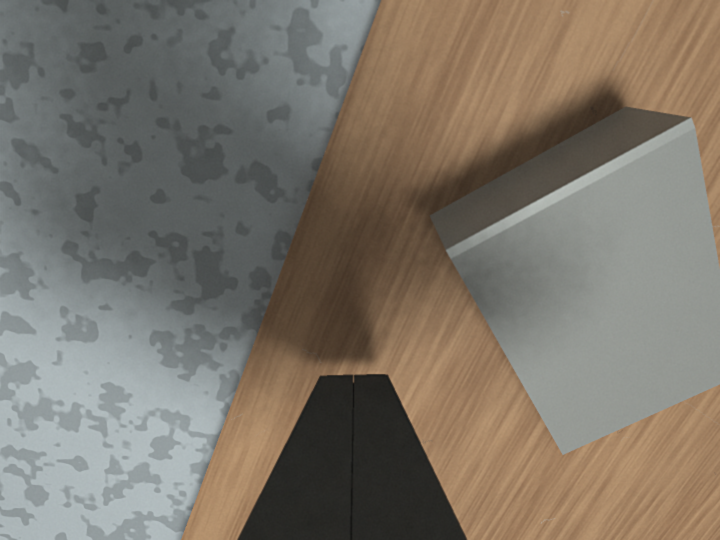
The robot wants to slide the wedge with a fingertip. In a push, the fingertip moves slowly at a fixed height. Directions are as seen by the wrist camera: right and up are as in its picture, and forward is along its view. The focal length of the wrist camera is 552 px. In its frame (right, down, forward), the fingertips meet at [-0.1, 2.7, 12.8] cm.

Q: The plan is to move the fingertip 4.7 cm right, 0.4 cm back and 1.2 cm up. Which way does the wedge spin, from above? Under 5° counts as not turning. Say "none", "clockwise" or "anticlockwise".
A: anticlockwise

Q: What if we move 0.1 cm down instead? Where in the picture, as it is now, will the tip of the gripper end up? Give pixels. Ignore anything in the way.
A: [354, 390]

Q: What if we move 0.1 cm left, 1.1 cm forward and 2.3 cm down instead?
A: [351, 468]

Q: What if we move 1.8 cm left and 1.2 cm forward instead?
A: [284, 375]
